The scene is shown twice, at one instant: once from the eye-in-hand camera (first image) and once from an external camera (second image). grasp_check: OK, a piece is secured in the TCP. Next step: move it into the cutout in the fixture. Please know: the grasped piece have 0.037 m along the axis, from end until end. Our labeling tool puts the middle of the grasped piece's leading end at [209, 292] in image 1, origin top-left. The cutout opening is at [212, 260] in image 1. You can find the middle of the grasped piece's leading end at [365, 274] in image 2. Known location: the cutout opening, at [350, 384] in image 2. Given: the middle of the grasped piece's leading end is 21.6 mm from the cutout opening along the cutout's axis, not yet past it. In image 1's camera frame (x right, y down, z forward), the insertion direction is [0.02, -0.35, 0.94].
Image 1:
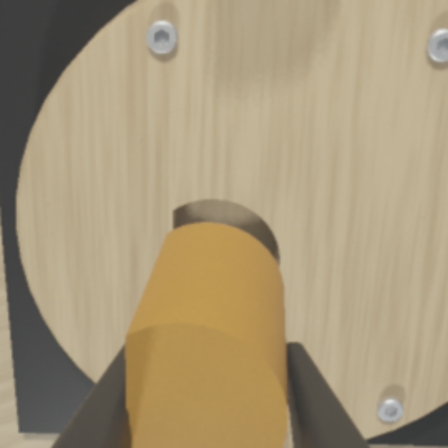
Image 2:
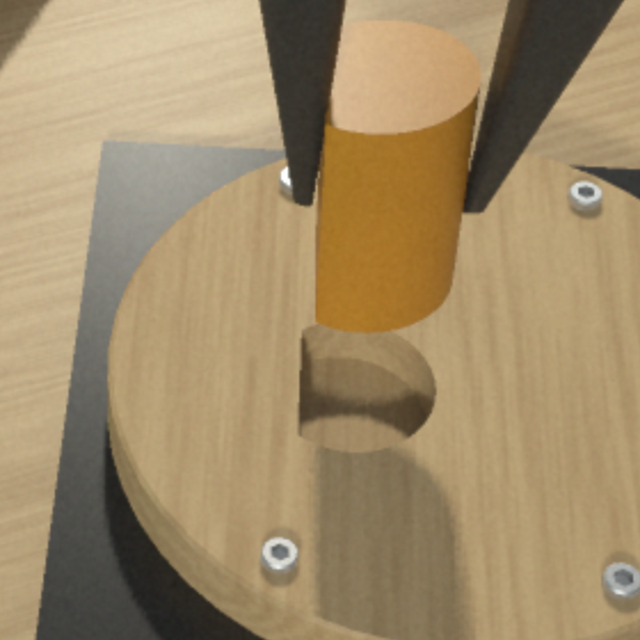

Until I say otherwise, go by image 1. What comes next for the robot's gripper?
Tilt the piece's rear end 4° to the right and 5° away from the viewer, pivoting on its leading end. Move the piece 5.2 mm away from the viewer. Then push it straight in.

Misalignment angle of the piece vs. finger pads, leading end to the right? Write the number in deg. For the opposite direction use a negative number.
+4
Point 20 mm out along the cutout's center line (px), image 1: [211, 312]
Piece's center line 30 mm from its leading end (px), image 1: [190, 385]
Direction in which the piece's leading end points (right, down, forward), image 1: [0.09, -0.26, 0.96]
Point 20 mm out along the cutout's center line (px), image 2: [366, 304]
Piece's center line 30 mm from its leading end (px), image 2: [378, 117]
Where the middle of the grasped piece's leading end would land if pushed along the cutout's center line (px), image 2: [347, 361]
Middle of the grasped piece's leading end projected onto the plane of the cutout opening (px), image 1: [210, 239]
